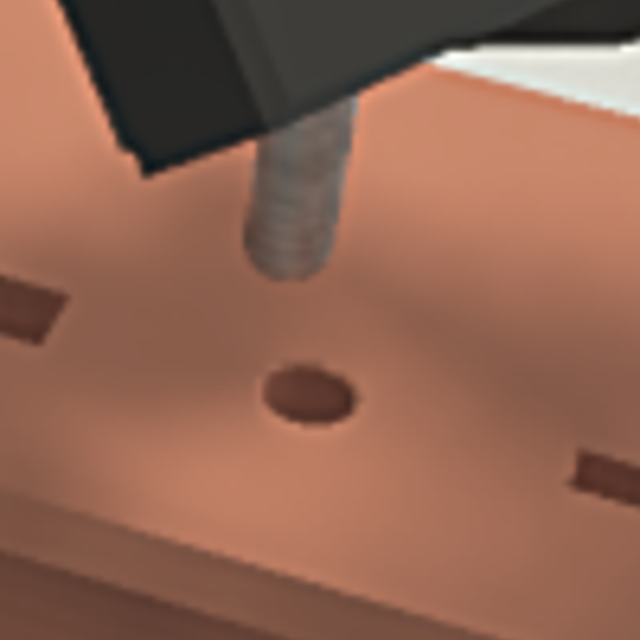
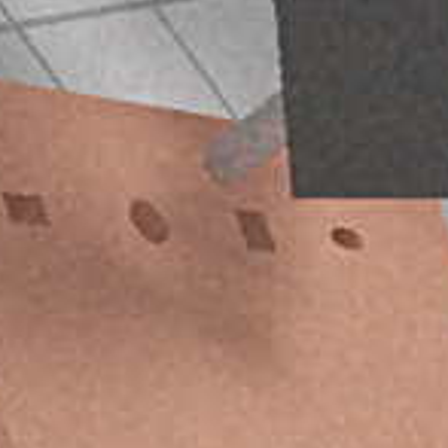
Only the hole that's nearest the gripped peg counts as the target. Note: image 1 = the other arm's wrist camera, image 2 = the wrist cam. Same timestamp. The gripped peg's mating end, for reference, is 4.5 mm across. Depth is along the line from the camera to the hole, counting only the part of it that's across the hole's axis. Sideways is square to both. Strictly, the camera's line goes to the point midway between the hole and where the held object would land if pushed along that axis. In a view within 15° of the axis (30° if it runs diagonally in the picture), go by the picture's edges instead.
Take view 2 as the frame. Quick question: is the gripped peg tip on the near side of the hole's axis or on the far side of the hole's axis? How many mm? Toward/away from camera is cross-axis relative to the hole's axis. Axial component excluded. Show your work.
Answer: View 2: tip at (211, 172), hole at (150, 220)
View 1: tip at (282, 272), hole at (308, 392)
Let g be the gap along the axis, d the offset away from view 2's camera, and s the offset downward in view 2
s ≈ -0.1 mm
In view 2 it looks 7.9 mm out along the axis: 0.79 g + 0.61 d = 7.9
In view 1 it looks -2.3 mm across the axis (right is positive): -0.95 d - 0.3 s = -2.3
Solving: g = 8.1 mm, d = 2.5 mm
So: 2.5 mm to the far side
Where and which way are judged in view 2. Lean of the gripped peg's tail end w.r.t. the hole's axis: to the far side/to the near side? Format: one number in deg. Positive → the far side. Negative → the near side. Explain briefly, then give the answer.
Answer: If it were straight, the gripped peg would be seen about 55° from end-on
It's seen about 55° from end-on
Its tail end leans 55 - 55 = 0°
So: 0
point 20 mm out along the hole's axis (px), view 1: (364, 74)
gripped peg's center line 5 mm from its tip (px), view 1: (295, 193)
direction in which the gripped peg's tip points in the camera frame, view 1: [-0.01, 0.77, 0.64]
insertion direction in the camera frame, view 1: [-0.01, 0.77, 0.64]
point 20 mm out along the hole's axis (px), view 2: (282, 120)
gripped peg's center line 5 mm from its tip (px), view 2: (244, 147)
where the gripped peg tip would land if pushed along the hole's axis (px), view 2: (160, 211)
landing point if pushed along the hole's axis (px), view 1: (262, 395)
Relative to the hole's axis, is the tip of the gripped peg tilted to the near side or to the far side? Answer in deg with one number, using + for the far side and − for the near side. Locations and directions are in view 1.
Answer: 0
